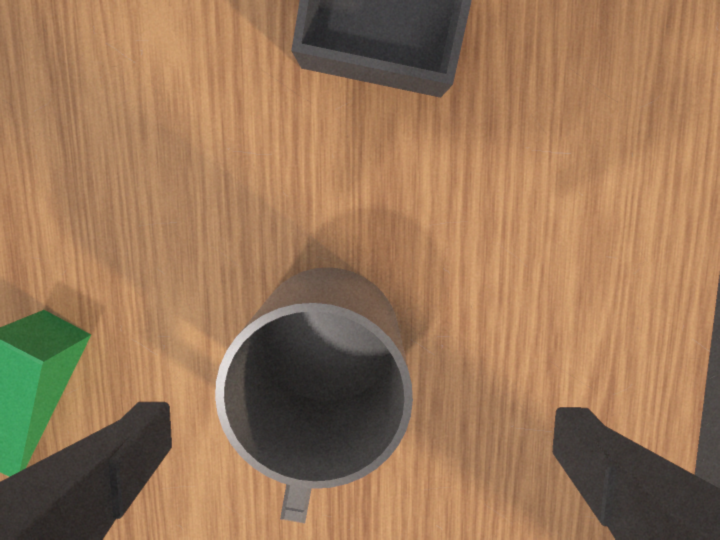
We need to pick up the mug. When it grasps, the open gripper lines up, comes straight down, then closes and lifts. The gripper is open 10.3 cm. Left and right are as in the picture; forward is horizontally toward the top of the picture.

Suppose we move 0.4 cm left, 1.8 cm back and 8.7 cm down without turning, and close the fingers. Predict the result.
A finger hits the mug on the way in.
